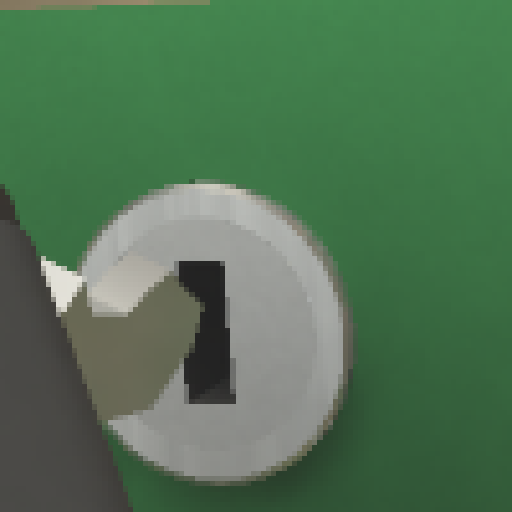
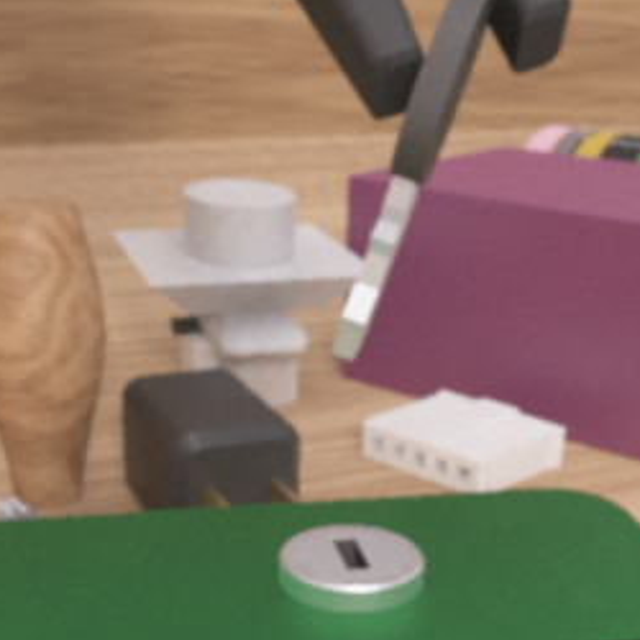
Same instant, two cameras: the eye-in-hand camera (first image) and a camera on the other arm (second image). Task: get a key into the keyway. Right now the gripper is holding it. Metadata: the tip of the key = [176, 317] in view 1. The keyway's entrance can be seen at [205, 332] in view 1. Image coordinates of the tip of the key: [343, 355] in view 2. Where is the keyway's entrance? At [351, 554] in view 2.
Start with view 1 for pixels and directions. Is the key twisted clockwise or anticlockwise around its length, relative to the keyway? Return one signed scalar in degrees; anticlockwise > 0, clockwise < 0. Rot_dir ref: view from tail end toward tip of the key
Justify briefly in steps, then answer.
Across its tip, its midline runs from [171, 339] to [182, 295]
Matched to the keyway, that would run from [179, 341] to [174, 293]
So it's rolled about 22° clockwise
=> -22
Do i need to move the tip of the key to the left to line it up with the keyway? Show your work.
Tip at [176, 317], keyway at [205, 332]
Gap along the axis ≈ 27.3 mm
Pushed straight in, it lands at [241, 288]
Its miss has a component of 38.6 px to the right
Scale that way ≈ 15.49 px/mm
Offset = 38.6 / 15.49 = 2.5 mm
=> Yes
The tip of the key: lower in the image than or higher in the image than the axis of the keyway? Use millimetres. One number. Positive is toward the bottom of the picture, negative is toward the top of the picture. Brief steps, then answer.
Tip at [176, 317], keyway at [205, 332]
Gap along the axis ≈ 27.3 mm
Pushed straight in, it lands at [241, 288]
Its miss has a component of 45.1 px toward the top of the picture
Scale that way ≈ 16.42 px/mm
Offset = 45.1 / 16.42 = 2.7 mm
=> -2.7
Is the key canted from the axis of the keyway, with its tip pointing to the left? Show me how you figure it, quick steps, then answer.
Tip at [176, 317]
10 mm back along its center line: [86, 338]
If it were straight, that would be at [146, 331]
The difference has a component of 63.2 px to the left
At about 19.34 px/mm, that's 63.2 / 19.34 = 3.3 mm
Its tail end leans asin(3.3 / 10) = 19° that way, so its tip points to the right
=> No
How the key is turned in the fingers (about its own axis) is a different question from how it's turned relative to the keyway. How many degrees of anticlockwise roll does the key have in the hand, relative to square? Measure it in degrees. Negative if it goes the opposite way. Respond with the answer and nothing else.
-21
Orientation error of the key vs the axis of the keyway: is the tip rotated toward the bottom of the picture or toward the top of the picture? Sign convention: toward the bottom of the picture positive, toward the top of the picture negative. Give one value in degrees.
-3
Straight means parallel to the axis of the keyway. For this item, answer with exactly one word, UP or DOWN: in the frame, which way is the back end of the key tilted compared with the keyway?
DOWN
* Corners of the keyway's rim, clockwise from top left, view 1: [176, 261], [223, 260], [235, 405], [187, 404]
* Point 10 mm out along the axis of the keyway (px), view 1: [182, 344]
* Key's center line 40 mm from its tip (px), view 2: [469, 13]
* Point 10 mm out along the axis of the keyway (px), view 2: [354, 482]
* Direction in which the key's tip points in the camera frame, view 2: [-0.34, 0.90, 0.27]
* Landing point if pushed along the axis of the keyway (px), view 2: [336, 565]
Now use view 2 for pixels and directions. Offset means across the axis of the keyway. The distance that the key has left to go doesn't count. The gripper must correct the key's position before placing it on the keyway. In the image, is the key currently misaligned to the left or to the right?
To the left
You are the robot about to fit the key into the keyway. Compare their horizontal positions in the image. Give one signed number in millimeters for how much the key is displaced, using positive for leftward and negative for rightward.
+1.9 mm
